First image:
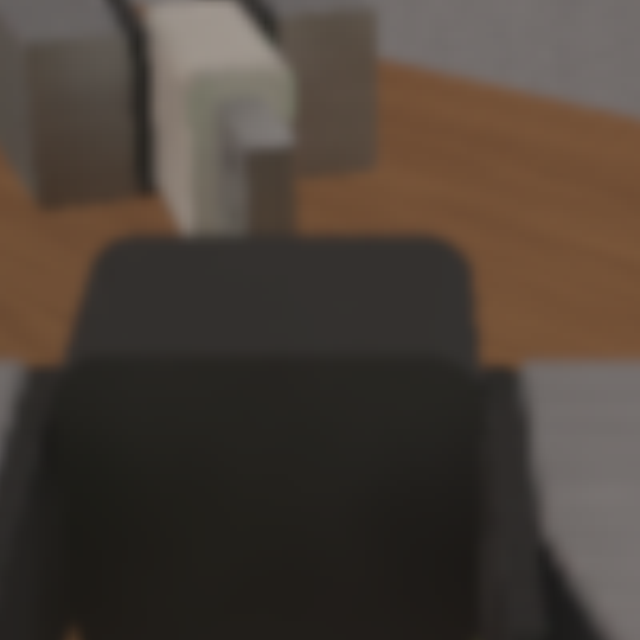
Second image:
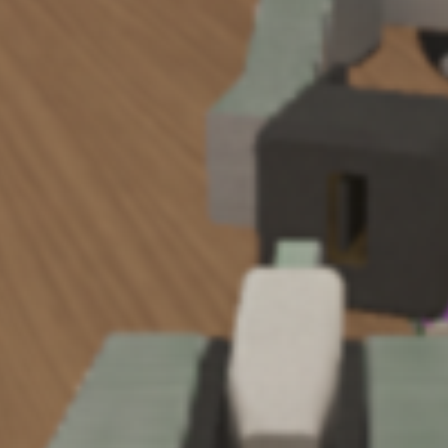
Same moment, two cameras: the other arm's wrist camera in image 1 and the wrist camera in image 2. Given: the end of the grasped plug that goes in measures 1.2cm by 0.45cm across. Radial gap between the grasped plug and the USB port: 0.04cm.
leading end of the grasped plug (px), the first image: (273, 211)
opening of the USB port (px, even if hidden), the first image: (287, 369)
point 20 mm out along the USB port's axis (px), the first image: (298, 249)
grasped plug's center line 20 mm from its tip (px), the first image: (220, 129)
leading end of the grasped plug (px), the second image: (299, 289)
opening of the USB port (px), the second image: (347, 219)
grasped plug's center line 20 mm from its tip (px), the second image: (291, 382)
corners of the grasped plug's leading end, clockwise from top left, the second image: (278, 240), (319, 240), (320, 336), (281, 336)
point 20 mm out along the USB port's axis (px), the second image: (293, 284)
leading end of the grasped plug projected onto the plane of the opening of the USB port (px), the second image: (363, 210)
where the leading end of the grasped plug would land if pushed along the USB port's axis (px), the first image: (255, 350)
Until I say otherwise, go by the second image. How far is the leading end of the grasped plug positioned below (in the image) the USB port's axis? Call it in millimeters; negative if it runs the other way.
-2
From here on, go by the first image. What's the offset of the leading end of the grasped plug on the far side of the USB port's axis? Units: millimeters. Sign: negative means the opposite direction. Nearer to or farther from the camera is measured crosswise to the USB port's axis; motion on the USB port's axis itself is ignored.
-1
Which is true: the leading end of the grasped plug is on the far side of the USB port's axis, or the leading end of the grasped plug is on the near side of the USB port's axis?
near side
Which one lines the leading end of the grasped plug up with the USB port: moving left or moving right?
right
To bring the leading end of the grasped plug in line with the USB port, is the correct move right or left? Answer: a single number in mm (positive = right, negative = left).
2
